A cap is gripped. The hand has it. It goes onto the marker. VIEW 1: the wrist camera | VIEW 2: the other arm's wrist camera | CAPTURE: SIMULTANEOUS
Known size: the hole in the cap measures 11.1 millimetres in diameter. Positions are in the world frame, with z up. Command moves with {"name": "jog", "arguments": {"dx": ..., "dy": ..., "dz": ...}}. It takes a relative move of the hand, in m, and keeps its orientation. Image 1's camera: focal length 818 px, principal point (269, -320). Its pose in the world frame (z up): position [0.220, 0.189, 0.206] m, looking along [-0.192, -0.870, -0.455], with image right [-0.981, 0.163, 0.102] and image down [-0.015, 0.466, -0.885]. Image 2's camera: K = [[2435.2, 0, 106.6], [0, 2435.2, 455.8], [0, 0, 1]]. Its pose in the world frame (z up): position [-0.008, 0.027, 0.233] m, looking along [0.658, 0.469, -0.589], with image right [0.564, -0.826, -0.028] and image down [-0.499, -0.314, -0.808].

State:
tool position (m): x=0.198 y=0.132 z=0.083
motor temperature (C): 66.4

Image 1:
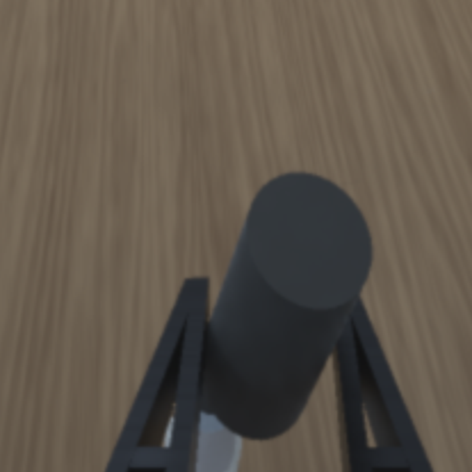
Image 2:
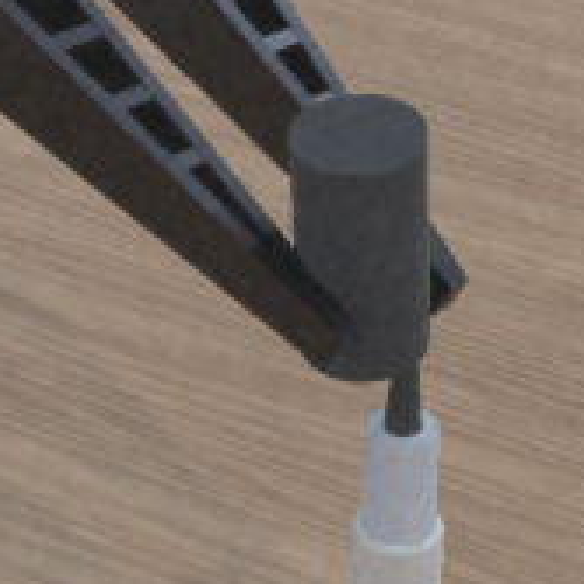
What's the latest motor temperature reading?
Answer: 66.4 C
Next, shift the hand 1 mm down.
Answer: {"name": "jog", "arguments": {"dx": 0.000, "dy": 0.000, "dz": -0.001}}
